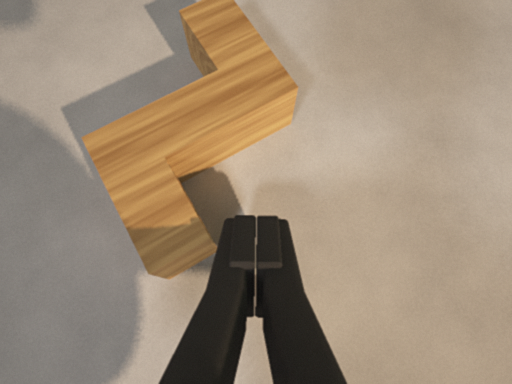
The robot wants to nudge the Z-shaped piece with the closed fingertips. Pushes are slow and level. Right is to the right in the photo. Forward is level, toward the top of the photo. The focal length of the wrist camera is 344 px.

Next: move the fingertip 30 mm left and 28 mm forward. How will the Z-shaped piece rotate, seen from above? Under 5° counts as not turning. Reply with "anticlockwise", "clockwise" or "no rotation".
clockwise

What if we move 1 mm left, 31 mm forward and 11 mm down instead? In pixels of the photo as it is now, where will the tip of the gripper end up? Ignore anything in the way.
(254, 166)
